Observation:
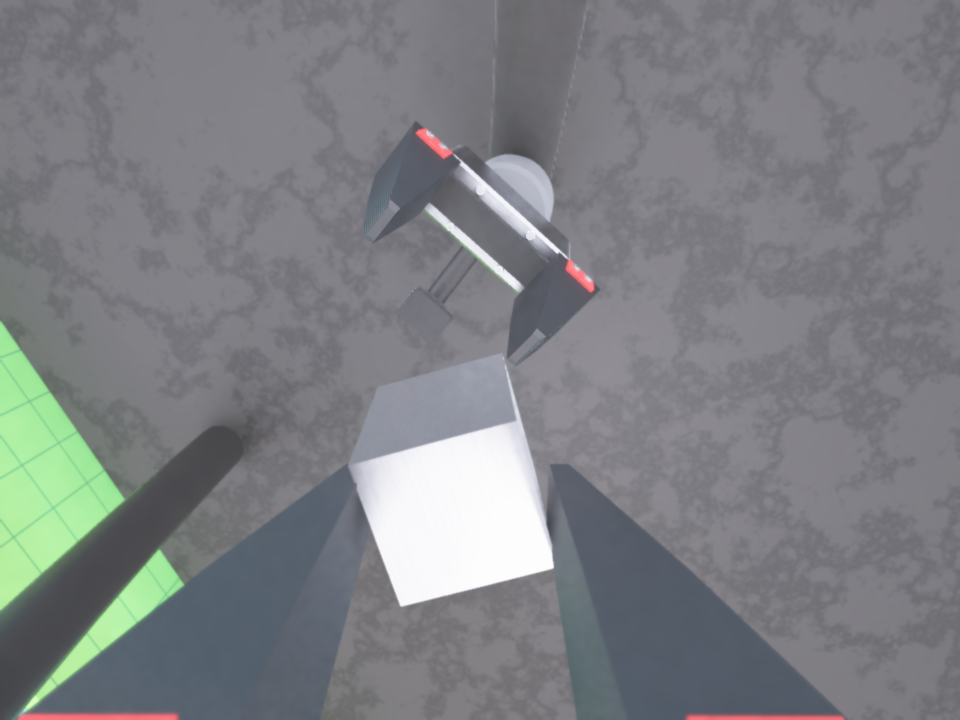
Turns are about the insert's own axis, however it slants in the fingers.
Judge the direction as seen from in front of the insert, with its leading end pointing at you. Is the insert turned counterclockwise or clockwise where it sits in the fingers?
clockwise
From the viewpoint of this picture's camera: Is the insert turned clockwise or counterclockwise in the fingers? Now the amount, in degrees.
16° counterclockwise
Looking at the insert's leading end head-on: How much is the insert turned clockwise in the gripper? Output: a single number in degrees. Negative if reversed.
16
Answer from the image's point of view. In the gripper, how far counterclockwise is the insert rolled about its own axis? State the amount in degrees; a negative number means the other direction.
16
